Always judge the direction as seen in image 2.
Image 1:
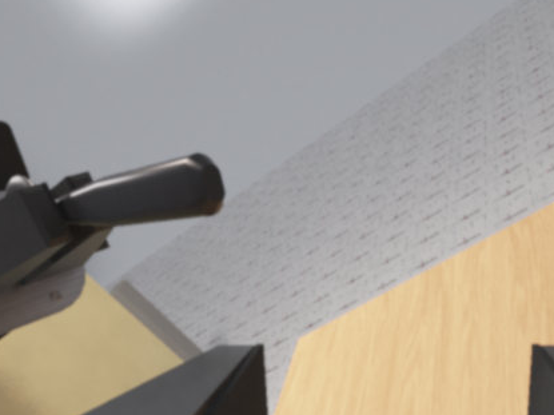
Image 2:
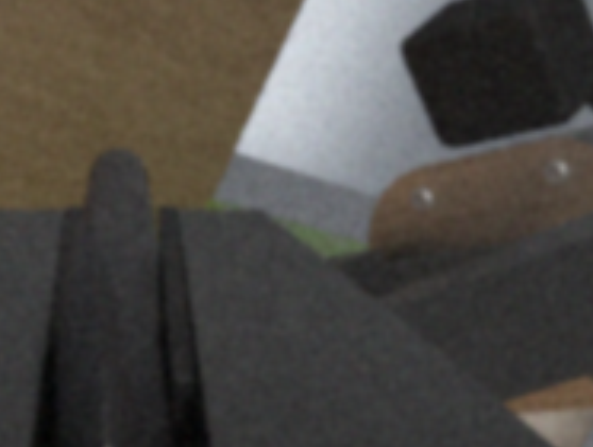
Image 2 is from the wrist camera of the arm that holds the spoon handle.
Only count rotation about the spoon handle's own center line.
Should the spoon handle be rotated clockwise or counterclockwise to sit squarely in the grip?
Clockwise
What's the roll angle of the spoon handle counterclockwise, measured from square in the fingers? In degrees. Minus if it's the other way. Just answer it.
5.8
